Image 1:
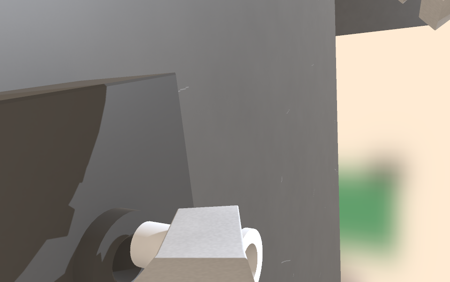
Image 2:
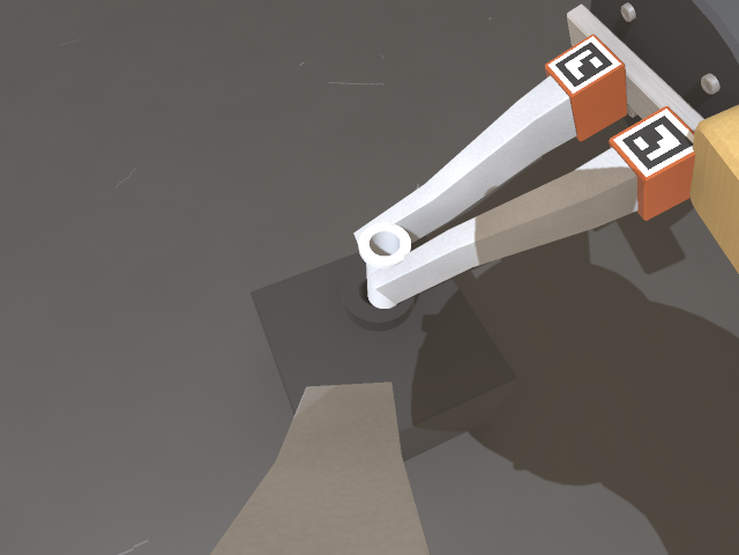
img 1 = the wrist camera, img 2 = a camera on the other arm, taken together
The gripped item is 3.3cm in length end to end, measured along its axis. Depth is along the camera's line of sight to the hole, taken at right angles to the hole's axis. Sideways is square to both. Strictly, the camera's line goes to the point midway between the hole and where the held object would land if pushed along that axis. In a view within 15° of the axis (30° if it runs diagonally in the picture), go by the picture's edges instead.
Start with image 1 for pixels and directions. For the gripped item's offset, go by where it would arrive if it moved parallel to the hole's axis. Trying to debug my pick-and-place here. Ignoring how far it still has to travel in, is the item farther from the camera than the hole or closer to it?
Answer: Closer
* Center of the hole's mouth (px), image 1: (131, 260)
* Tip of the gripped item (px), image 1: (145, 243)
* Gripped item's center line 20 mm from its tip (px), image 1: (204, 255)
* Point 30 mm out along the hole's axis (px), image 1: (218, 280)
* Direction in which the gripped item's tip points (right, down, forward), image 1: [-0.89, -0.02, 0.46]
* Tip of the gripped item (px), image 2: (384, 294)
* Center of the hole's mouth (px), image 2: (378, 289)
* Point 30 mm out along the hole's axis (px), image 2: (377, 245)
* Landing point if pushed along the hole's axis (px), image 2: (384, 302)
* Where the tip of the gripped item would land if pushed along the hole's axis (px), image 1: (128, 240)
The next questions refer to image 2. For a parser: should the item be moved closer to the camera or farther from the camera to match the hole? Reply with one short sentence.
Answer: It should be moved farther from the camera.
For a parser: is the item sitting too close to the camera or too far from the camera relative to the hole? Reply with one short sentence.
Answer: It is too close to the camera.
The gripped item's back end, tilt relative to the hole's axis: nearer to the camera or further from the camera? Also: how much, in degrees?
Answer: 0.0°
